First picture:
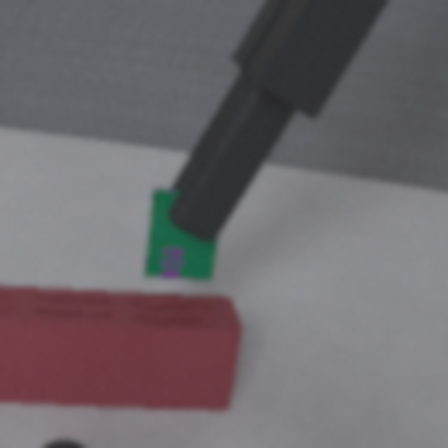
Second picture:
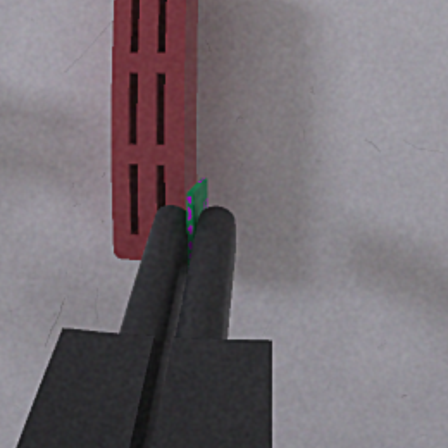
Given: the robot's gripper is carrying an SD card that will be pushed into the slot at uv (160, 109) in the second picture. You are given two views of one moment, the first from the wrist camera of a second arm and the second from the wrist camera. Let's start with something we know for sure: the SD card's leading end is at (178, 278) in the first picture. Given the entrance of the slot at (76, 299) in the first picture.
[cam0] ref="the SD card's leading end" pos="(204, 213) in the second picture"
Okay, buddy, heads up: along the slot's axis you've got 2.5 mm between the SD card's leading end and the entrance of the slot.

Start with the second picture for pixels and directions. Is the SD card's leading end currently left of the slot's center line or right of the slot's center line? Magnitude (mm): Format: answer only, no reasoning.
right, 15.3 mm

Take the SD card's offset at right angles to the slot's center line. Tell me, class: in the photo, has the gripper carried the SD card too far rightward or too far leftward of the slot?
It has carried it too far rightward.

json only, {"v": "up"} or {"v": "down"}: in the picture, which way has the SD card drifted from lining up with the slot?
{"v": "down"}

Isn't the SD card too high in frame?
No
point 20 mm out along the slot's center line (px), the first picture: (79, 243)
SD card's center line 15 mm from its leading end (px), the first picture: (183, 238)
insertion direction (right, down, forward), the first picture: [-0.08, 0.93, 0.37]
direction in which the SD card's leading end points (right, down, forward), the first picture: [-0.10, 0.93, 0.36]
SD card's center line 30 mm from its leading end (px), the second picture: (192, 233)
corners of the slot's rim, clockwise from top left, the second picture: (157, 73), (164, 73), (164, 145), (156, 144)
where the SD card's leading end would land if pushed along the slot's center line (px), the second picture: (205, 212)
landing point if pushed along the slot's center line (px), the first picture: (177, 284)
